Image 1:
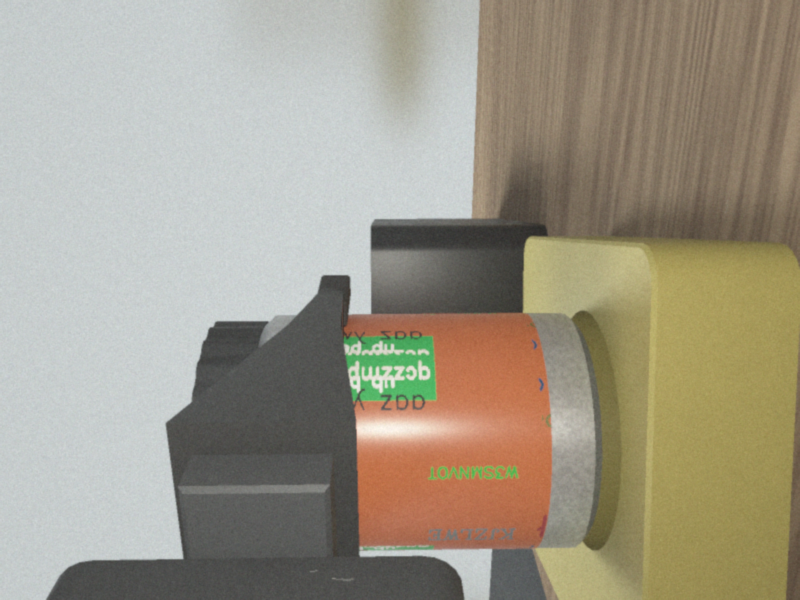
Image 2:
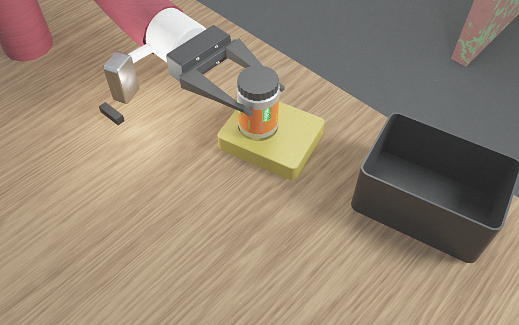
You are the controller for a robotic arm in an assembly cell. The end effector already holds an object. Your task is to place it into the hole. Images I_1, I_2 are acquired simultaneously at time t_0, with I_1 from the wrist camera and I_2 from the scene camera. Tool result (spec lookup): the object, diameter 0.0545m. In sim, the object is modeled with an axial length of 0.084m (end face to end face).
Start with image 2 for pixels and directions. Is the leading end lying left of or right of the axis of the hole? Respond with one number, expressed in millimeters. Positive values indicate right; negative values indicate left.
+0.1
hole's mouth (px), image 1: (583, 427)
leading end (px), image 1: (570, 427)
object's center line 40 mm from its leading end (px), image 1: (403, 428)
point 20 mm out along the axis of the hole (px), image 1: (499, 427)
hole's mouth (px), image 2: (258, 125)
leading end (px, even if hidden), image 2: (258, 124)
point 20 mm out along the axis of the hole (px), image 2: (258, 115)
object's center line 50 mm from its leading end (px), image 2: (258, 98)
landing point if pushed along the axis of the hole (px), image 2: (258, 125)
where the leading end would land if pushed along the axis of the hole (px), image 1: (583, 427)
